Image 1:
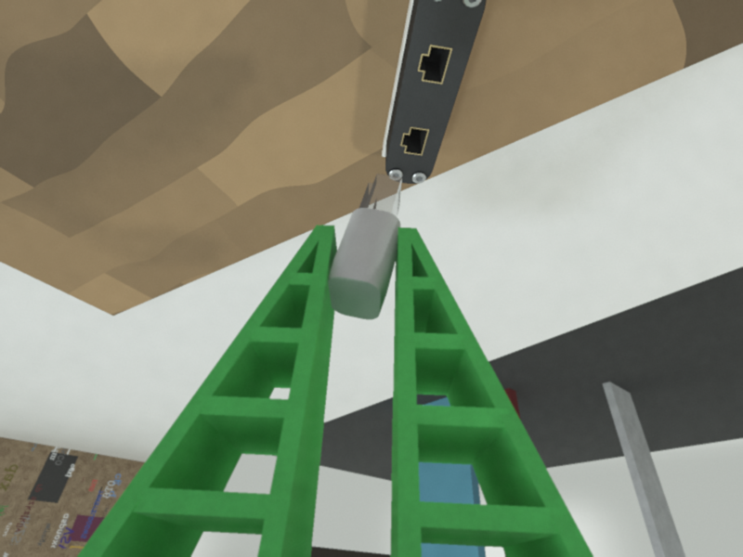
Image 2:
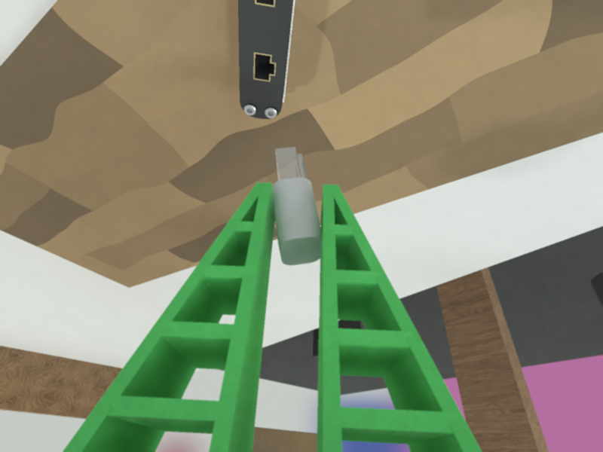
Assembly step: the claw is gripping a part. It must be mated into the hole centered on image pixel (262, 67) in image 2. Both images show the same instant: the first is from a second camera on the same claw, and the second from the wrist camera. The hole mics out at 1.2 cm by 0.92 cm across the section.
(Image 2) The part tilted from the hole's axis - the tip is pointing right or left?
left
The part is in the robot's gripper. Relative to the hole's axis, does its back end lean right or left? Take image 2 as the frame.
right
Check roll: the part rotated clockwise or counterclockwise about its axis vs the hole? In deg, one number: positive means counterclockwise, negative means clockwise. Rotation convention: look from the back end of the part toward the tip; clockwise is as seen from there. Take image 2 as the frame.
8
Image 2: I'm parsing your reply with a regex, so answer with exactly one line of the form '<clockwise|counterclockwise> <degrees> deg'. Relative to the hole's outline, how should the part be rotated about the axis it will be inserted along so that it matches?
clockwise 8 deg
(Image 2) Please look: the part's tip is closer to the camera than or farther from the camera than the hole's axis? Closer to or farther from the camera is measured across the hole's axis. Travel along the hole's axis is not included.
closer
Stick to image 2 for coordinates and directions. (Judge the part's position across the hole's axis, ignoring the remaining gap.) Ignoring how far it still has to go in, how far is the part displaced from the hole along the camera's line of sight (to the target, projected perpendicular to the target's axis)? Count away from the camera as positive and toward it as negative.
-5.9 mm
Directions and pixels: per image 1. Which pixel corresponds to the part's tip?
[388, 192]
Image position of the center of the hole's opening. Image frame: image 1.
[436, 65]
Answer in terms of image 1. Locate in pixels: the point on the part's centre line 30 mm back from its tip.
[361, 277]
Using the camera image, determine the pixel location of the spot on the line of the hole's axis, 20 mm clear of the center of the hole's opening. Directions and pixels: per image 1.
[439, 95]
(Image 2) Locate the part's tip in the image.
[285, 160]
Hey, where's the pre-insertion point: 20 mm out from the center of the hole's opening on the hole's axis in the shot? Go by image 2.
[256, 92]
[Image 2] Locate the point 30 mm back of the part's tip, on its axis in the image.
[298, 233]
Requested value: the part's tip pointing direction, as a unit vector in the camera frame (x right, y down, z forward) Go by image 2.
[-0.15, -0.81, 0.57]
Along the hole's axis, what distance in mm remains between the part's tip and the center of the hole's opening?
64.4 mm
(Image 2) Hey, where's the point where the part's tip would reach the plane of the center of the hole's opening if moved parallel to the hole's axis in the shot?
[296, 62]
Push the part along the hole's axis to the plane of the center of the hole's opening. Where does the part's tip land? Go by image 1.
[392, 71]
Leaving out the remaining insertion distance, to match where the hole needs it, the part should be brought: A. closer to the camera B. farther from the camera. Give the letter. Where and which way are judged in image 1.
A
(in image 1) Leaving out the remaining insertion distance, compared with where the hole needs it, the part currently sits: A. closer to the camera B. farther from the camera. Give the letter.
B
